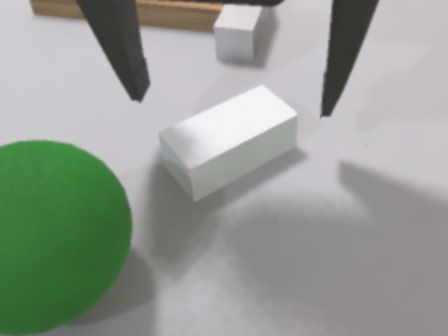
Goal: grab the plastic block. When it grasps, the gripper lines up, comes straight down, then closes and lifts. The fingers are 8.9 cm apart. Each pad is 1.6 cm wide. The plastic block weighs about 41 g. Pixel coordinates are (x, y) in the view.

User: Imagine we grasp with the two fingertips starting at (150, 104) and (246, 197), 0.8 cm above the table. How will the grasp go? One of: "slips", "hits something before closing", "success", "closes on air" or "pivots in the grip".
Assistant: success
